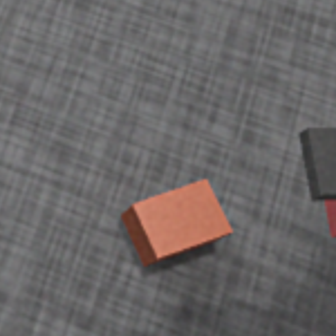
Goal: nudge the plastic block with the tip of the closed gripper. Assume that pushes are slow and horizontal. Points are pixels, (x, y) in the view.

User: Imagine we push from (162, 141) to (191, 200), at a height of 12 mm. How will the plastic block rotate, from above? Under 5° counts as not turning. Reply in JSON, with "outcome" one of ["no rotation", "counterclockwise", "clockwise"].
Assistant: {"outcome": "clockwise"}
